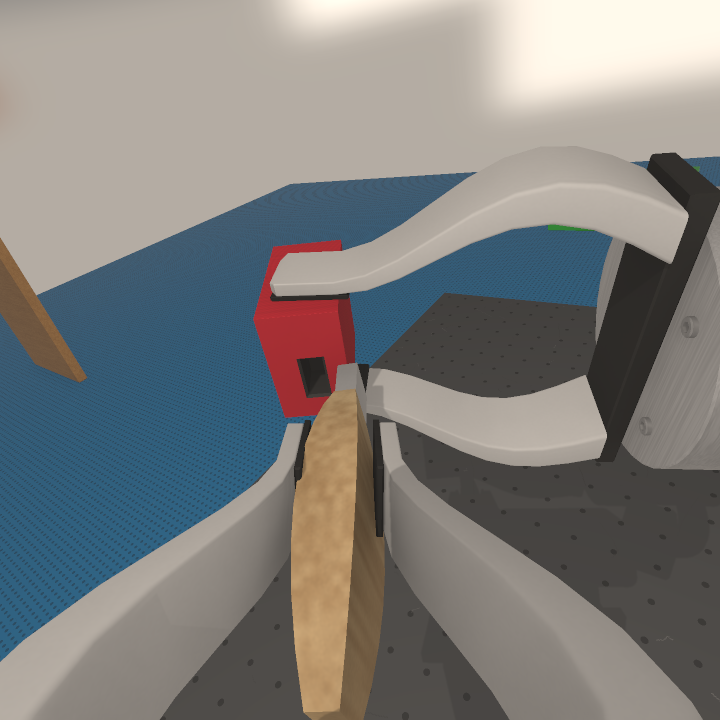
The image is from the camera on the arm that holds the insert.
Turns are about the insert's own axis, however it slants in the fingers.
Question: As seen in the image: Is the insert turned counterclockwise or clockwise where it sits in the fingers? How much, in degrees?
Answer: counterclockwise, 12°
